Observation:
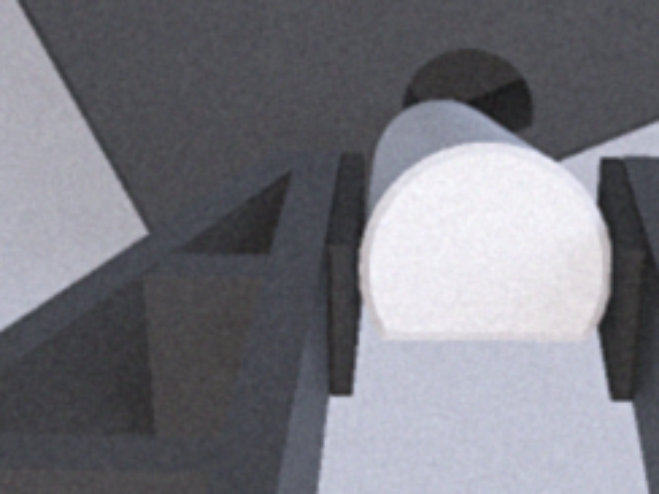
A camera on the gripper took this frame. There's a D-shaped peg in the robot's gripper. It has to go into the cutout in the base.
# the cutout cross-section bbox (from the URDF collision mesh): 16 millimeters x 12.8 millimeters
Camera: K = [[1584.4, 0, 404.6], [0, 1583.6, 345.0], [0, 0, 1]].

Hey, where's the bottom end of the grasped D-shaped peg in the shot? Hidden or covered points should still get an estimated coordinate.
x=440, y=167
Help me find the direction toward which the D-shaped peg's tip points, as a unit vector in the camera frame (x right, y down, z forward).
[-0.01, -0.18, 0.98]
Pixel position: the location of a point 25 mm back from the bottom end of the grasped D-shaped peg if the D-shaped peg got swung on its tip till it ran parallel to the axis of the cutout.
x=439, y=257
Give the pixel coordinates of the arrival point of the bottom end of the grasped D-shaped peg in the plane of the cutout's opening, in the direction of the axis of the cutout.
x=440, y=132
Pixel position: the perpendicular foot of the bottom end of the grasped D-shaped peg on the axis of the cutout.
x=468, y=146
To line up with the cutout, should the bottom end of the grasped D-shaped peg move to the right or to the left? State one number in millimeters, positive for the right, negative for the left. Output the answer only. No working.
3.3
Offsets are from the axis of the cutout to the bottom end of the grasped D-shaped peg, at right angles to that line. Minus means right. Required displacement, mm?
-3.3 mm
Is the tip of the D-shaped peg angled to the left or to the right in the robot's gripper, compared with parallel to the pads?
Left
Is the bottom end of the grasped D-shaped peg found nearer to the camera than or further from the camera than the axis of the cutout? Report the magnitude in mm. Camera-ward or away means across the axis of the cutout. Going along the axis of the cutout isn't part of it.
Further, 2.5 mm
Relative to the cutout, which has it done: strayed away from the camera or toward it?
away
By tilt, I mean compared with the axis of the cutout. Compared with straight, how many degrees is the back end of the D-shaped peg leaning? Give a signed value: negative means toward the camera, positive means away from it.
-17.4°
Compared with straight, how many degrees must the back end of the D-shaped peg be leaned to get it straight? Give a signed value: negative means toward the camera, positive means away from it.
+17.4°
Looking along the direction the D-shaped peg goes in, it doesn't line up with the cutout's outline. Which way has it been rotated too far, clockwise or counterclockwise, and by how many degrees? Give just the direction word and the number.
clockwise 24.6
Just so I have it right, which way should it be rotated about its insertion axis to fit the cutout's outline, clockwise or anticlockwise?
Anticlockwise
